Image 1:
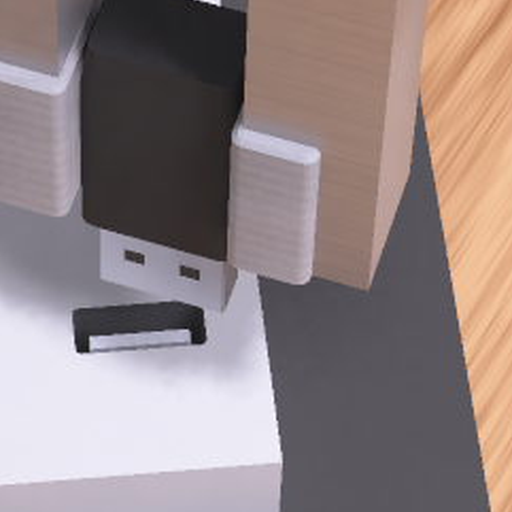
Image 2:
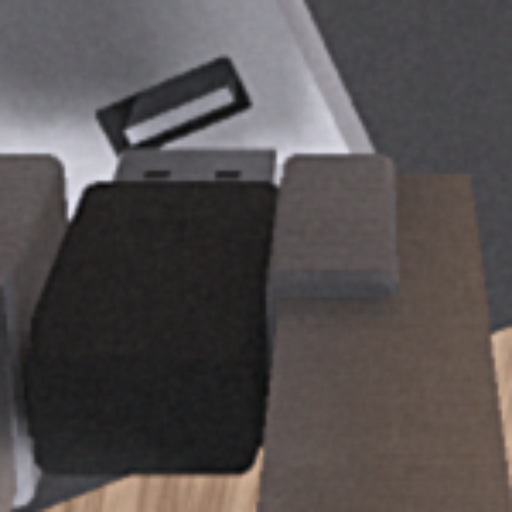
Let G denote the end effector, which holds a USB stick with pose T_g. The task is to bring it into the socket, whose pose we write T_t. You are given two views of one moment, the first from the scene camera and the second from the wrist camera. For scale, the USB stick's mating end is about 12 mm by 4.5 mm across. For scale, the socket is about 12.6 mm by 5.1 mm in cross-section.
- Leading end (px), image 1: (169, 278)
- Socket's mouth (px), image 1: (139, 326)
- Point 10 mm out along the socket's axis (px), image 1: (139, 271)
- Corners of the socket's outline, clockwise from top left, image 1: (71, 309), (202, 298), (207, 344), (75, 354)
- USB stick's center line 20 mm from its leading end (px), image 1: (171, 158)
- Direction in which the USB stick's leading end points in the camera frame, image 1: [0.03, 0.57, 0.82]
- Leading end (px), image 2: (200, 175)
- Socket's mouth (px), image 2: (173, 109)
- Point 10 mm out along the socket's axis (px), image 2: (160, 151)
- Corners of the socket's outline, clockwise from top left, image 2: (92, 112), (227, 53), (254, 107), (120, 164)
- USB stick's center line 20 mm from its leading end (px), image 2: (174, 282)
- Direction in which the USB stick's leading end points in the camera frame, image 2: [0.00, -0.43, 0.90]
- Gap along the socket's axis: 12.2 mm
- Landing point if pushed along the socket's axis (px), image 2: (213, 122)
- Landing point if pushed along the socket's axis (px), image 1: (168, 345)
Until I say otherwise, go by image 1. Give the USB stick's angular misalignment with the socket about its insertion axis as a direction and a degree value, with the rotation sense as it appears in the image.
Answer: clockwise 24 deg
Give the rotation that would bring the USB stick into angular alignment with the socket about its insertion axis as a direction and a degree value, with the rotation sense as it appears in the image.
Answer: anticlockwise 24 deg
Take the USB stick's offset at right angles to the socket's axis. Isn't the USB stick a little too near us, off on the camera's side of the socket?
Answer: Yes
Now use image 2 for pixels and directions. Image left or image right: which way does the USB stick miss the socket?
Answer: Image right
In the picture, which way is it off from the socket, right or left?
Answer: right
